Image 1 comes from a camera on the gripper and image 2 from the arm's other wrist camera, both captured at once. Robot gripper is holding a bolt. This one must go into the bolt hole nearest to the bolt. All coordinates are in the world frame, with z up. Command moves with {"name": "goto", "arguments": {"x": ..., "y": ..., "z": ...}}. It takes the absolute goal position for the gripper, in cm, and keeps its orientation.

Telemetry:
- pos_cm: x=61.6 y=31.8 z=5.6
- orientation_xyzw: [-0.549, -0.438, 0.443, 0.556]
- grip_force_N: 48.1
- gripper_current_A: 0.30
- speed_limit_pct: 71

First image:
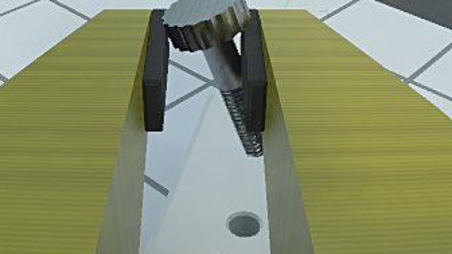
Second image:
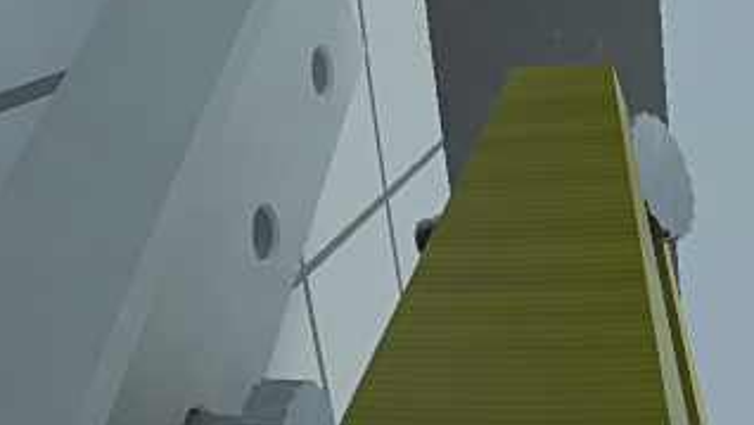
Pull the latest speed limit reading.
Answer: 71%
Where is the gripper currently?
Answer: x=61.6 y=31.8 z=5.6
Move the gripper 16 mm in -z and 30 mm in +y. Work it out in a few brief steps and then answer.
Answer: Now at x=61.6 y=31.8 z=5.6
Move by x=0.0 y=3.0 z=-1.6
x: 61.6 + 0.0 = 61.6
y: 31.8 + 3.0 = 34.8
z: 5.6 - 1.6 = 4.0
Answer: {"name": "goto", "arguments": {"x": 61.6, "y": 34.8, "z": 4.0}}
